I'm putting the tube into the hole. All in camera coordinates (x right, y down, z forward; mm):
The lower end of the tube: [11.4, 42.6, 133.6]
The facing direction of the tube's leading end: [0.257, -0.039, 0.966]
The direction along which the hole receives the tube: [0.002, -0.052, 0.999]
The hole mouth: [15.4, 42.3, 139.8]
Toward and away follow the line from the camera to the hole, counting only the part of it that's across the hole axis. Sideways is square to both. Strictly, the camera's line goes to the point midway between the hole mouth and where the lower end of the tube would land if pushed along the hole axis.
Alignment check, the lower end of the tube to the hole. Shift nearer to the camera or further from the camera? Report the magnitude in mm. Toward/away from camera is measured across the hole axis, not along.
1.1 mm further
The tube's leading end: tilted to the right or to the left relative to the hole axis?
Right
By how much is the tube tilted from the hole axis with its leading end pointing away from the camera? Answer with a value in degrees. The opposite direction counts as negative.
4
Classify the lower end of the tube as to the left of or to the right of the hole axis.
Left
